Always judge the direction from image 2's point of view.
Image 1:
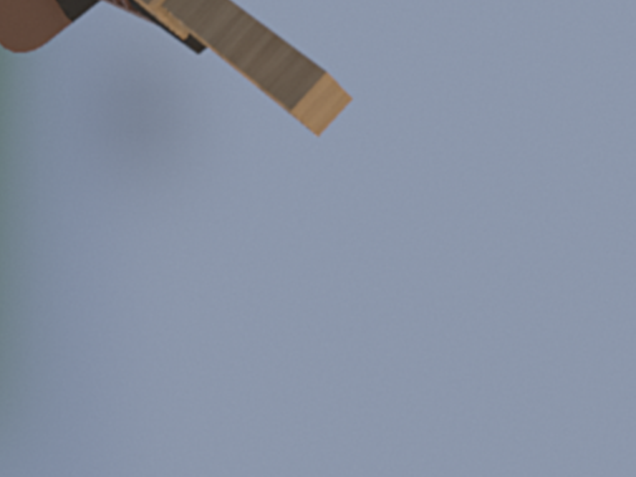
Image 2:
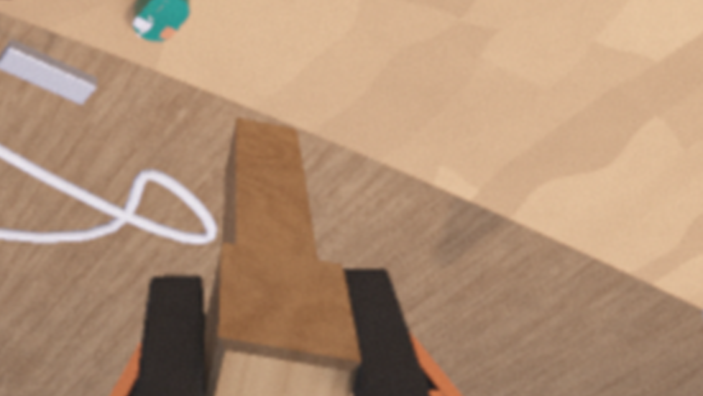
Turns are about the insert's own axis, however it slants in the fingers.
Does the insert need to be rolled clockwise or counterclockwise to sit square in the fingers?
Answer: Counterclockwise
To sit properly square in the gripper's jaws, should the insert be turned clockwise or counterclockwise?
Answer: Counterclockwise
